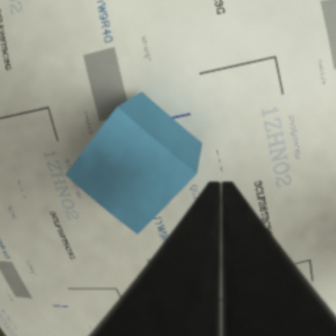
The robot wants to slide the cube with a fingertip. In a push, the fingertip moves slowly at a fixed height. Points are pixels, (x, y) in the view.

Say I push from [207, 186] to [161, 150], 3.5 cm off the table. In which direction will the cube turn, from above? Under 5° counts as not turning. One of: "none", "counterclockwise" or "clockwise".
counterclockwise
